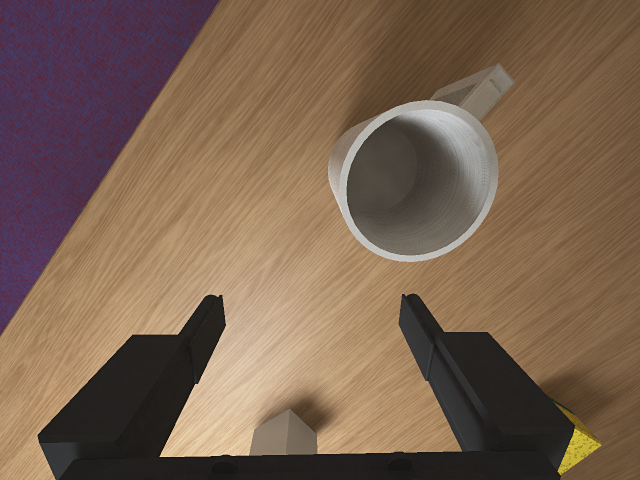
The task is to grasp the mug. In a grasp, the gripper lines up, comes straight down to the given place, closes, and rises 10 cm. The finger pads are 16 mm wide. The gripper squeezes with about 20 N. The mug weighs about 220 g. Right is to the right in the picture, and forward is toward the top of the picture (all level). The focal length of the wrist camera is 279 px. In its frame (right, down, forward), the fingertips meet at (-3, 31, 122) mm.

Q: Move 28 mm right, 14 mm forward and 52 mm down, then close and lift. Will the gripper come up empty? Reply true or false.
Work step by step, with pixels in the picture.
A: Open fingertips: (295, 239) and (422, 239)
Their height above the table: 71 mm
Way in: a finger hits the mug at (446, 244).
Answer: true

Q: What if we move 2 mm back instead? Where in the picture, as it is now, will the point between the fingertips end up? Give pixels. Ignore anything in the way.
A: (312, 313)

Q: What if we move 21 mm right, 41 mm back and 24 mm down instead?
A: (350, 347)

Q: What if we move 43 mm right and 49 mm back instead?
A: (398, 393)

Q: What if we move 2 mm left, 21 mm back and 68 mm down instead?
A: (310, 281)

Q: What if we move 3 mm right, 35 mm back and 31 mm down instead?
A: (318, 331)

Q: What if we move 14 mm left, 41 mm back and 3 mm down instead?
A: (286, 378)

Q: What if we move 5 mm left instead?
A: (302, 309)

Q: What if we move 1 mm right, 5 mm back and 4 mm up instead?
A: (314, 324)
